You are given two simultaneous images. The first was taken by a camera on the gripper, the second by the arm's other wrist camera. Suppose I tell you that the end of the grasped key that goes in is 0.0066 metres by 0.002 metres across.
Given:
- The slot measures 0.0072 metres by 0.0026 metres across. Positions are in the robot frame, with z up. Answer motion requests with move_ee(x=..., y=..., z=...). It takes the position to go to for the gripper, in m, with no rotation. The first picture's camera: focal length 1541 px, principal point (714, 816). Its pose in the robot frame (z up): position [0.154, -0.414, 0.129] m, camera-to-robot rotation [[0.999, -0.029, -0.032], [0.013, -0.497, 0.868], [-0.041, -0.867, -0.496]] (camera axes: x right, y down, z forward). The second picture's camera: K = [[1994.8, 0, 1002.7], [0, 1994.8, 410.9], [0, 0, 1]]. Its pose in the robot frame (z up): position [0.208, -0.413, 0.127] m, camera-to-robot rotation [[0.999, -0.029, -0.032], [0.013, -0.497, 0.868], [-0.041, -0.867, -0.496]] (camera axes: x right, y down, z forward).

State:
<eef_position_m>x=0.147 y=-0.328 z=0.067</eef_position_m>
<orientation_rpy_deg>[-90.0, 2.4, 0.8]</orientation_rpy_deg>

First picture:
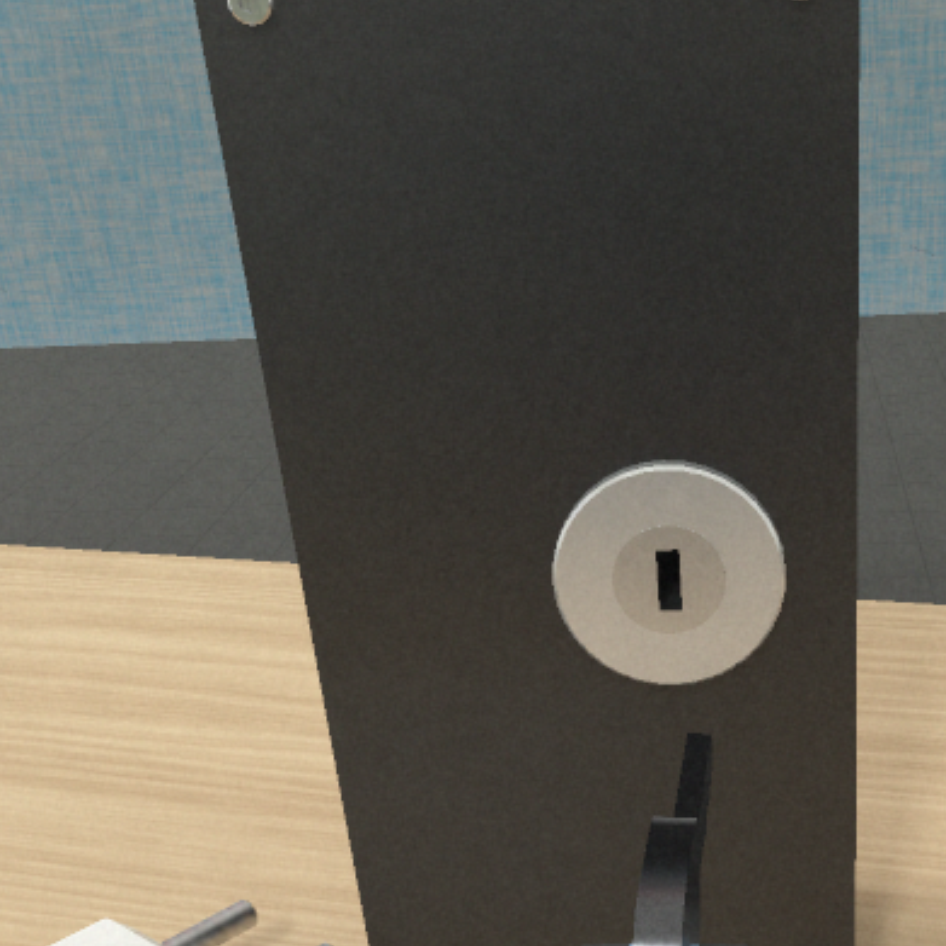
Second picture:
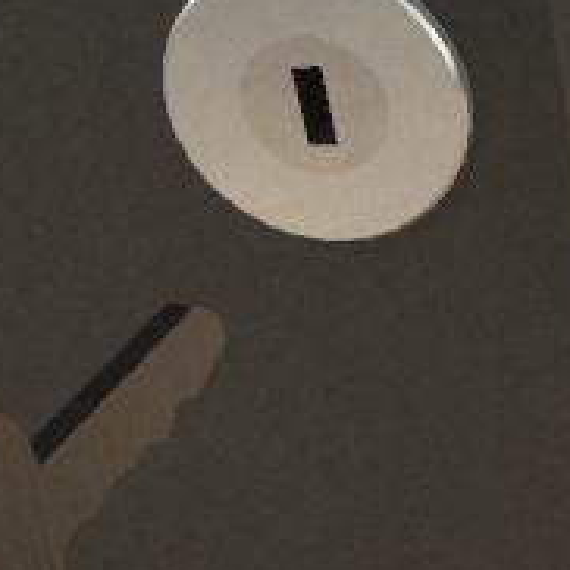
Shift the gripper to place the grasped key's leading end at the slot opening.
move_ee(x=0.143, y=-0.290, z=0.069)

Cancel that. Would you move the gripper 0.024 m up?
move_ee(x=0.147, y=-0.328, z=0.091)
